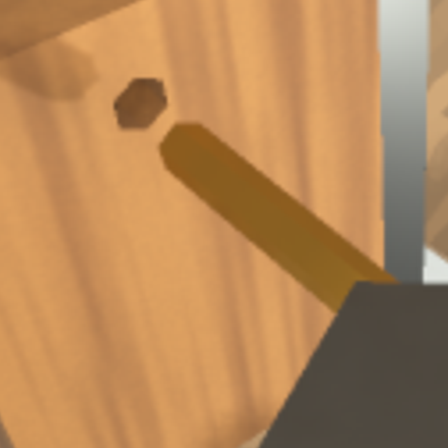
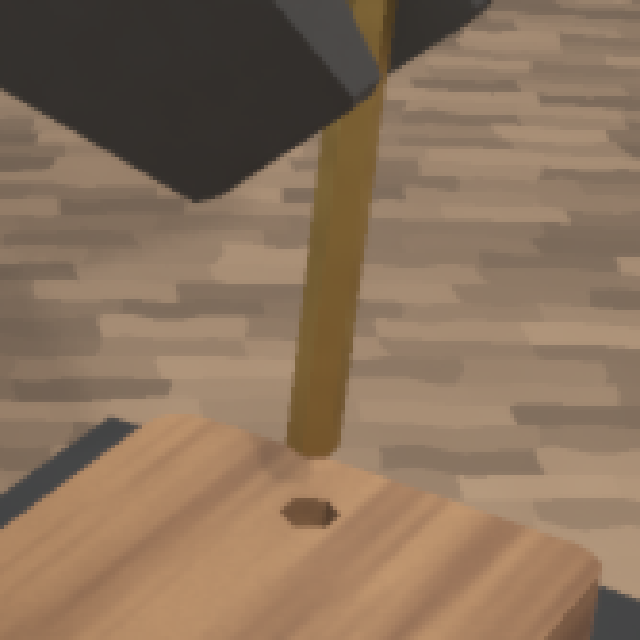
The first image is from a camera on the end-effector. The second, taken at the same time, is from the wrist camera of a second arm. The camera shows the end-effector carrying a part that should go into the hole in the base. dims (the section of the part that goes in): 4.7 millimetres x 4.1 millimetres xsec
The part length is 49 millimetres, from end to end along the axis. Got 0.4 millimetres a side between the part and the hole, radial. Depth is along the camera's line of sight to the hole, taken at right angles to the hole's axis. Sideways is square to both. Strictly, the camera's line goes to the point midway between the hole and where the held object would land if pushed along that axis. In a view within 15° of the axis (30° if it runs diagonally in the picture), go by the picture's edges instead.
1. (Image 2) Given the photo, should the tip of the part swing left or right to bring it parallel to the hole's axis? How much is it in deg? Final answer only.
right, 2.9°
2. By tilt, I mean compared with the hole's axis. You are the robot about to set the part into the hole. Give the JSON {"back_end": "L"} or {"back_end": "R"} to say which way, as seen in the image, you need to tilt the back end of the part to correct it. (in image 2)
{"back_end": "L"}
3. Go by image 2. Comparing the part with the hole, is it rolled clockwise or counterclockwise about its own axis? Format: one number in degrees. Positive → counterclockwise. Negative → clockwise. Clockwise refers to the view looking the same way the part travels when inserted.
5.1
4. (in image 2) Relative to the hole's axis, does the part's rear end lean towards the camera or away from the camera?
away
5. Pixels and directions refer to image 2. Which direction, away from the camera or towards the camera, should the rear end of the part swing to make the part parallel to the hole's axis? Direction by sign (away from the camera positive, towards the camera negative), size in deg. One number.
-4.1
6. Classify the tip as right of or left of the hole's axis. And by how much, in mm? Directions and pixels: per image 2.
left, 0.2 mm
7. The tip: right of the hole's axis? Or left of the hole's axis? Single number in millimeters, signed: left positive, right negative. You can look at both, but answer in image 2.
0.2
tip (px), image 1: (180, 144)
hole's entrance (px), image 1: (141, 104)
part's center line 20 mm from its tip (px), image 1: (331, 268)
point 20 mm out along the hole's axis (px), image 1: (282, 238)
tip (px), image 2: (312, 448)
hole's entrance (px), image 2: (309, 512)
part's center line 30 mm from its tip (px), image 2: (352, 118)
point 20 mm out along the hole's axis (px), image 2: (323, 309)
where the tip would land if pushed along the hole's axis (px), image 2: (308, 511)
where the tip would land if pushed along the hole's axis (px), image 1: (137, 103)
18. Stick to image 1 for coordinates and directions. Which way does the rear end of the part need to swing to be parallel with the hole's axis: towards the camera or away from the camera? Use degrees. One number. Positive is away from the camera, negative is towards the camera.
4.2
